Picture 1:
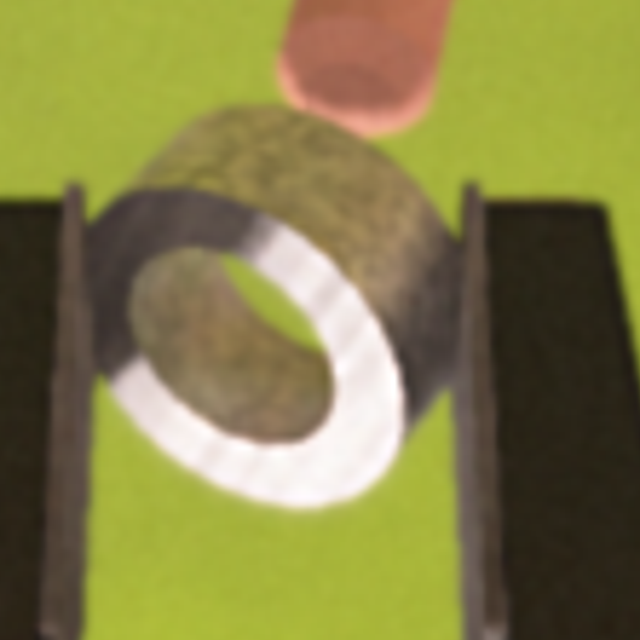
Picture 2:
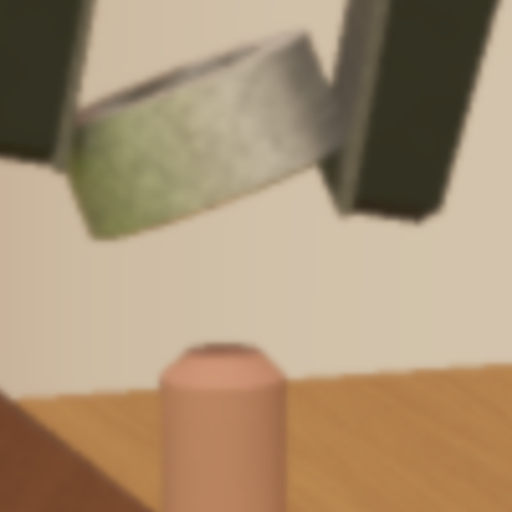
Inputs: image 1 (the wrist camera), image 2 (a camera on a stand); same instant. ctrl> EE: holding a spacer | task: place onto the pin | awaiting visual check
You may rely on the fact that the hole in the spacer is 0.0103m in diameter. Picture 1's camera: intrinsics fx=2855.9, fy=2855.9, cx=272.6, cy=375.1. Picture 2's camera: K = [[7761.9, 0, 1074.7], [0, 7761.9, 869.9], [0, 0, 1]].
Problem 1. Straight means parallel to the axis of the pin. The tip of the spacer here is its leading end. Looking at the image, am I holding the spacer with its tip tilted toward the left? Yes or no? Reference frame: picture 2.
No
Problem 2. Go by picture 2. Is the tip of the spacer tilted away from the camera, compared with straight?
No
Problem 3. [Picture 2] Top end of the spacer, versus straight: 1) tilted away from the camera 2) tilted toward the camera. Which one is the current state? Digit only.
1
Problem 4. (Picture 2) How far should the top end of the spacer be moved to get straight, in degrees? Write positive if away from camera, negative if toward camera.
-5°
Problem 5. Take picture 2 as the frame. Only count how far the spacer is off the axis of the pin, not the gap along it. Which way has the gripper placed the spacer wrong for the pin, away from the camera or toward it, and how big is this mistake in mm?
Toward the camera, 0.6 mm.
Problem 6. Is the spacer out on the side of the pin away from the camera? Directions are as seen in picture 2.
No
